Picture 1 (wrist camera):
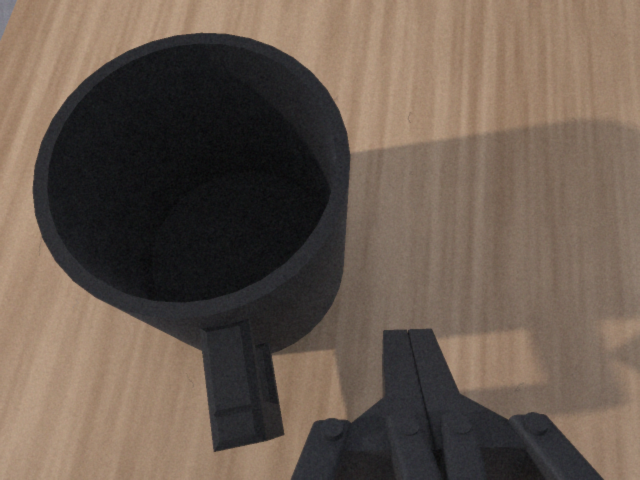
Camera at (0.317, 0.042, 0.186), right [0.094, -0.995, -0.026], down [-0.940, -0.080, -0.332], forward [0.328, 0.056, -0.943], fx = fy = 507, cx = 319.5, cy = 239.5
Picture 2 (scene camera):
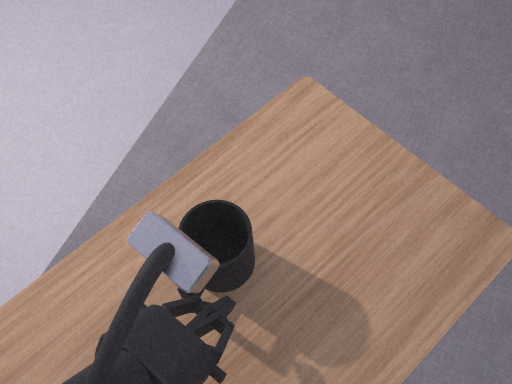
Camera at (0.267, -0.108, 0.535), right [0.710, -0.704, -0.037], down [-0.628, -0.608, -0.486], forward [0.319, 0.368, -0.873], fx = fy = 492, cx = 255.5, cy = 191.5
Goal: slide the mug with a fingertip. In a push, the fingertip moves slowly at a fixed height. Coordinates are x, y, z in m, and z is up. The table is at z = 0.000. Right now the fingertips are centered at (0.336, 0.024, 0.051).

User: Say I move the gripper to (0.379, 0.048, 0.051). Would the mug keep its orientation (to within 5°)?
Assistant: No

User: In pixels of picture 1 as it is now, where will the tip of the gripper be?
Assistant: (330, 189)
